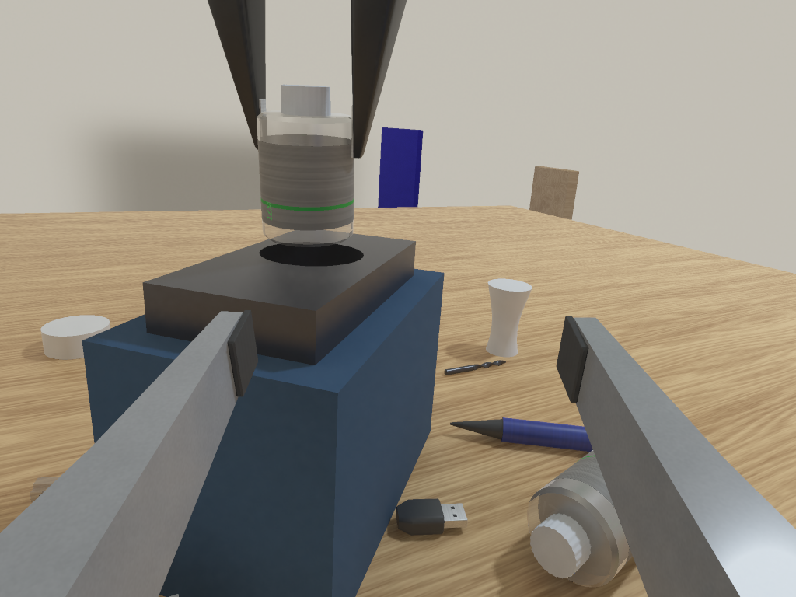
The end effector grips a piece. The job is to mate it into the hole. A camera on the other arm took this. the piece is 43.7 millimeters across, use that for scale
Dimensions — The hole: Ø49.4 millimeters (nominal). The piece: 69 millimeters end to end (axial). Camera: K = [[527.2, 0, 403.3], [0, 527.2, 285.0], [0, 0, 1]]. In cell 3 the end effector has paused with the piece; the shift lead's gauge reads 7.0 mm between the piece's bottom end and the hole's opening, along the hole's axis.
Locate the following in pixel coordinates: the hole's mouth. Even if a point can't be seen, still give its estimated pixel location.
[312, 253]
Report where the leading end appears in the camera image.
[308, 234]
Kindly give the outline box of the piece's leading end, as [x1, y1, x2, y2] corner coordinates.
[267, 224, 349, 247]
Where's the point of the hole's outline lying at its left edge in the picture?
[259, 251]
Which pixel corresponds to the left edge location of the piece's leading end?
[267, 234]
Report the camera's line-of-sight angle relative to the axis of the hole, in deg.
76 deg
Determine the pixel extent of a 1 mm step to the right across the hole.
2.1
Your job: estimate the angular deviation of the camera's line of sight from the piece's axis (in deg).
73 deg
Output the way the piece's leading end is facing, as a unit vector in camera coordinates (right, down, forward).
[-0.05, 0.93, 0.37]
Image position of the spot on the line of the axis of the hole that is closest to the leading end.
[312, 238]
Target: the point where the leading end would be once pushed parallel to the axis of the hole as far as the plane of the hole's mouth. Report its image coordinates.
[308, 248]
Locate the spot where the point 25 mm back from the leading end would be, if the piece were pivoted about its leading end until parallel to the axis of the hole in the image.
[309, 183]
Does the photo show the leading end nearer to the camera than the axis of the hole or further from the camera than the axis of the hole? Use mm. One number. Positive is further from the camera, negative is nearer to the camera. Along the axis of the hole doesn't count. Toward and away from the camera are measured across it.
9.0
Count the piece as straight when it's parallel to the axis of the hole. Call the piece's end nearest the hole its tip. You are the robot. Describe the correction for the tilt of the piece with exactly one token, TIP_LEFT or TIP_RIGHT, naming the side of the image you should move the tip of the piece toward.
TIP_LEFT
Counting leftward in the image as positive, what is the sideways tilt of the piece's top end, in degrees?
2°
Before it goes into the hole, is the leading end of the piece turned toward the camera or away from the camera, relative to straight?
away
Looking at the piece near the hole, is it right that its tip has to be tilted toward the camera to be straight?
Yes
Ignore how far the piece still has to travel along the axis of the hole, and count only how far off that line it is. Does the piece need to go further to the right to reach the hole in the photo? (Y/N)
Y
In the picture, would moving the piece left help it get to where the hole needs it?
No
